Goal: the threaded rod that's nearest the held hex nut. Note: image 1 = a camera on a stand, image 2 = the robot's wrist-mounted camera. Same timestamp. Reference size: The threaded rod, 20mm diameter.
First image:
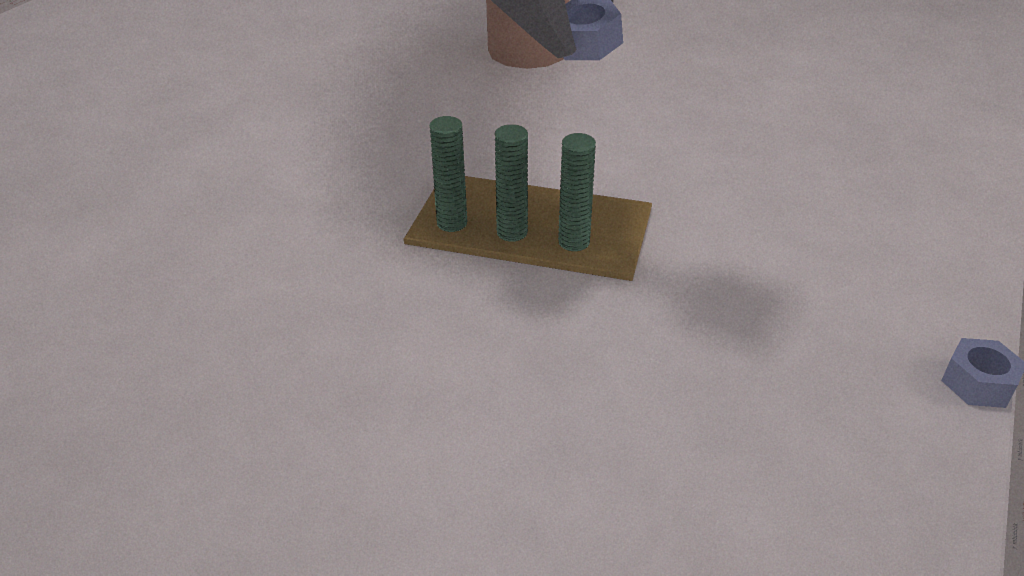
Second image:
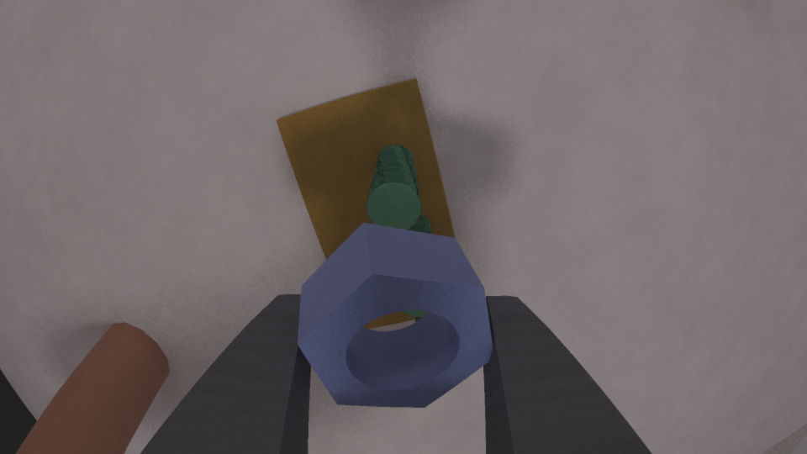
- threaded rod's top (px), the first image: (578, 141)
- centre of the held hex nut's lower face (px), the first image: (588, 43)
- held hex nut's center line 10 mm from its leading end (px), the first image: (586, 26)
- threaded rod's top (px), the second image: (393, 209)
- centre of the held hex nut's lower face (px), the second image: (389, 295)
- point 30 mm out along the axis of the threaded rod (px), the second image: (392, 246)
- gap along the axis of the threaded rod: 59.0 mm
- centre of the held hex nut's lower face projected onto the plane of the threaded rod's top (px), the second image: (393, 201)
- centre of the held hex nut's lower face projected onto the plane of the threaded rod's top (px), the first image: (583, 142)
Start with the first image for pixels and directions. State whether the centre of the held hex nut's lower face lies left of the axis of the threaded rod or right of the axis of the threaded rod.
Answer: right
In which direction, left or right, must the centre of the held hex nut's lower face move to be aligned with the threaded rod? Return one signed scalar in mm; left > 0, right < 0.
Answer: 2.5
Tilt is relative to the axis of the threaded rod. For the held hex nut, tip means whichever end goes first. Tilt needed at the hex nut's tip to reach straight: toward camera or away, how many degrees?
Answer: Toward, 6.8°
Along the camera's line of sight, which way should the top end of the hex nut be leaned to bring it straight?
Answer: Away from the camera
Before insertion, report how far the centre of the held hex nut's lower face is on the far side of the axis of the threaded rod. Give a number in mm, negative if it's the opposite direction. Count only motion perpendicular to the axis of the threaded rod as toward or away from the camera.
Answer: -1.1
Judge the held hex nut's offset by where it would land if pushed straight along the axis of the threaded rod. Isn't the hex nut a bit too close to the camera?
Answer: Yes
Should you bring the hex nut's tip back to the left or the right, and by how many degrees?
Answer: The left, 8.0°
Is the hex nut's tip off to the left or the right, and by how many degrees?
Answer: The right, 8.0°
